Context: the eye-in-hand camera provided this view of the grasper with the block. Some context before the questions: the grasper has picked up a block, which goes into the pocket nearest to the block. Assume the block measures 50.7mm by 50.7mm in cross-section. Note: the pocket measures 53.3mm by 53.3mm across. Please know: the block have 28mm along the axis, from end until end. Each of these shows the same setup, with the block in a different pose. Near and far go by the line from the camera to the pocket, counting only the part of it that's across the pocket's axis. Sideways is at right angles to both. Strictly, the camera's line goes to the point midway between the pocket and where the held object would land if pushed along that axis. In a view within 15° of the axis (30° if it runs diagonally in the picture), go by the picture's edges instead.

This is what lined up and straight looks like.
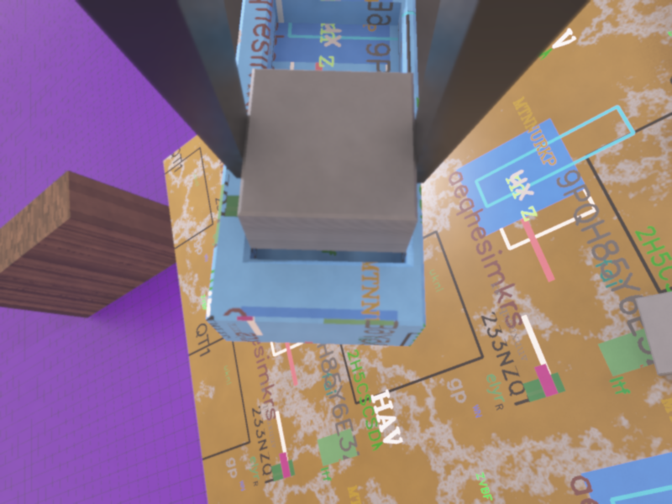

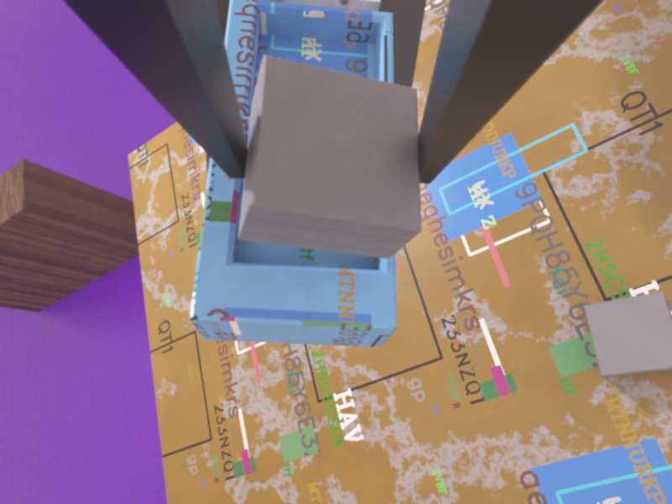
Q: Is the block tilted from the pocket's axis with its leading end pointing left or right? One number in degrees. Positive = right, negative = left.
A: -11
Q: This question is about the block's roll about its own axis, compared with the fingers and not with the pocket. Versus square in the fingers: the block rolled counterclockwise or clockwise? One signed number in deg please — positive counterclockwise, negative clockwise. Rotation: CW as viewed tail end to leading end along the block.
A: 0
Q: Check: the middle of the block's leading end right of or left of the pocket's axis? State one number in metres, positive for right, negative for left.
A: 0.002
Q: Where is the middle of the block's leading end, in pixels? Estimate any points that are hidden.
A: (318, 181)

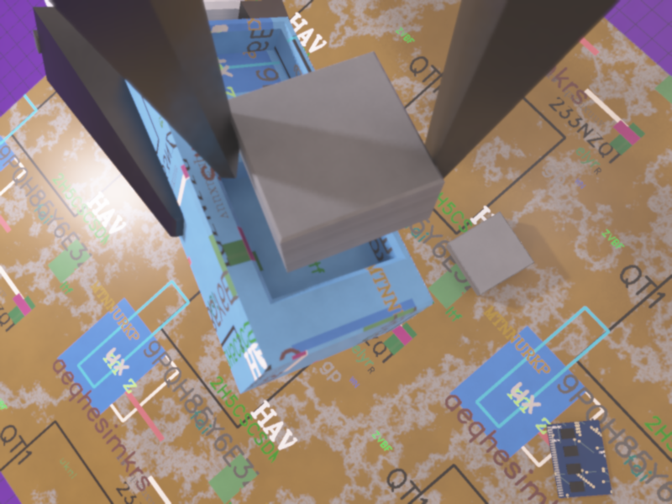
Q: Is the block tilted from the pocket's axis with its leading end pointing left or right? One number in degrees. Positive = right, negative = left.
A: 15
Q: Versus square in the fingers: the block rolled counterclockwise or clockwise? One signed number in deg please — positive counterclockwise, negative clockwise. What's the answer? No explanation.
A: 24
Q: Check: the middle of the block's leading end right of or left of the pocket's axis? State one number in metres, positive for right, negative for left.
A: 0.000
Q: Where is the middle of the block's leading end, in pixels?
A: (330, 182)

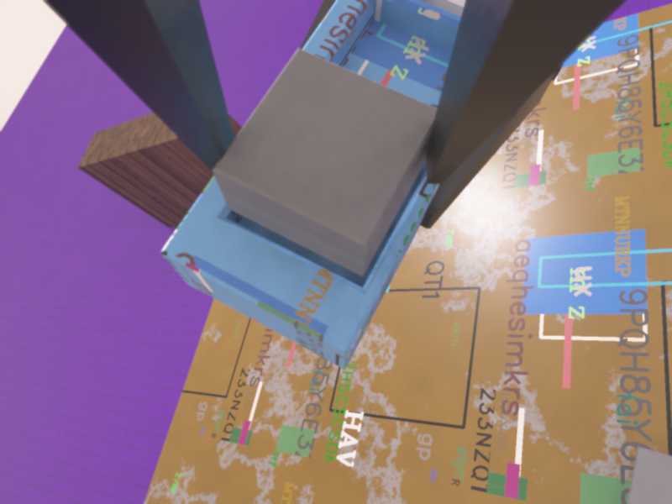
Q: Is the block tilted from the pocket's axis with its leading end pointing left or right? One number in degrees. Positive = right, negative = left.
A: 0
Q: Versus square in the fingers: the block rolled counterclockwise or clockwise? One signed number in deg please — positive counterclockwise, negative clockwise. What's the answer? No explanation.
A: -27
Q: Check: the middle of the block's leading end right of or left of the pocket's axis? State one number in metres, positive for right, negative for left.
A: 0.000
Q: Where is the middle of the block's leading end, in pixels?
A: (330, 182)
